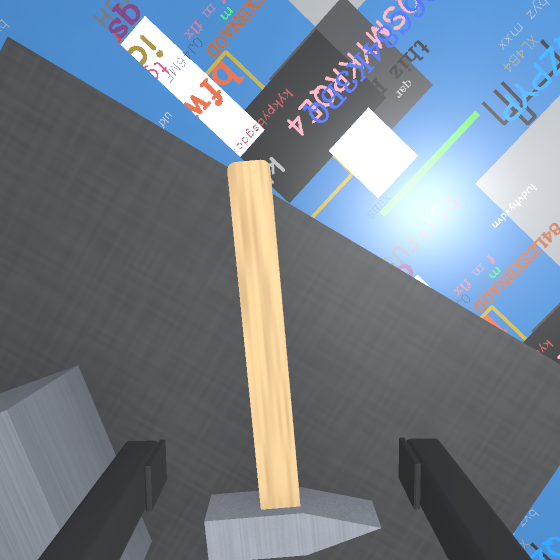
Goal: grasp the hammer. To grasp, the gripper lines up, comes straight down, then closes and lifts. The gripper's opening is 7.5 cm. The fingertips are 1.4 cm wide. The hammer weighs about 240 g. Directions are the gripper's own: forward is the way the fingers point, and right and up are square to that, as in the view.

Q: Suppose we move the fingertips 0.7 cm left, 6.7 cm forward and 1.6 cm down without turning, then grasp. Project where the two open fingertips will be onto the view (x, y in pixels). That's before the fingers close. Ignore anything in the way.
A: (189, 420) and (345, 419)

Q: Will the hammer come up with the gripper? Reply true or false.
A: true

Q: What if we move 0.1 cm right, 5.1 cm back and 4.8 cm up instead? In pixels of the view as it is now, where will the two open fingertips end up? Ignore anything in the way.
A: (94, 359) and (479, 355)

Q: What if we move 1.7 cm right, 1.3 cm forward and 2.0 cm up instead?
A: (222, 385) and (436, 384)

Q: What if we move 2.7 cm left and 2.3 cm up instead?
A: (79, 391) and (315, 389)
